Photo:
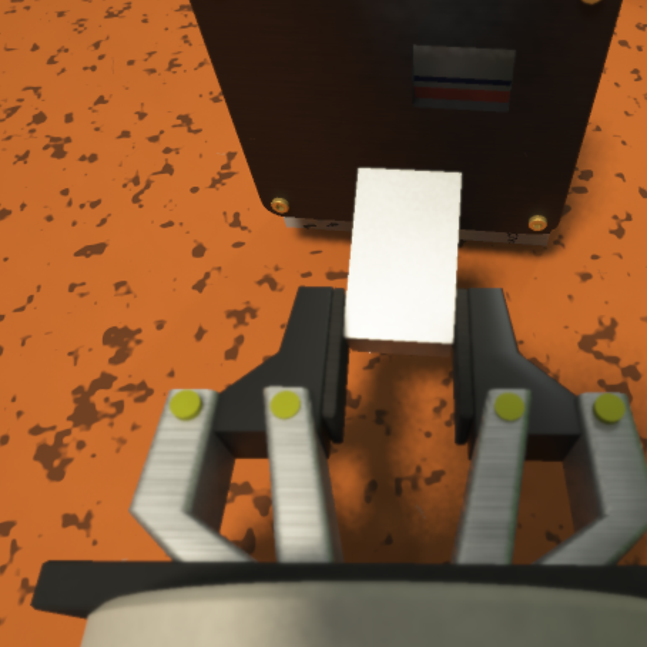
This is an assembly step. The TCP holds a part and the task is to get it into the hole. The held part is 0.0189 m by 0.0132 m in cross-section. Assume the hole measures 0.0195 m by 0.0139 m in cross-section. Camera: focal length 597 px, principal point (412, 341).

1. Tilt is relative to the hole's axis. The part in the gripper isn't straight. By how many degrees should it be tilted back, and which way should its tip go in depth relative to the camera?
17.0°, tip away from the camera
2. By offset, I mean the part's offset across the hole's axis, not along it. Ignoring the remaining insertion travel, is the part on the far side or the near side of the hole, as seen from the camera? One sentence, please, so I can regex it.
It is on the far side.
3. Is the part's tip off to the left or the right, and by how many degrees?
The left, 3.7°
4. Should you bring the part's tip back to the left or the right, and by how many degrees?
The right, 3.7°
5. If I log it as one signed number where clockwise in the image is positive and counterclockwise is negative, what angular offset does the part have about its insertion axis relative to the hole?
1.7°
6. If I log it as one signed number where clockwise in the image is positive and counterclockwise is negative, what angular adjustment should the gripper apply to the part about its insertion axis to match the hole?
-1.7°
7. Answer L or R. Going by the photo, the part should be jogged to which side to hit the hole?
R
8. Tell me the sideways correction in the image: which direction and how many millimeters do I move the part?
Right, 7.1 mm
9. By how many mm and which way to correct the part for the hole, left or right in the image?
7.1 mm right
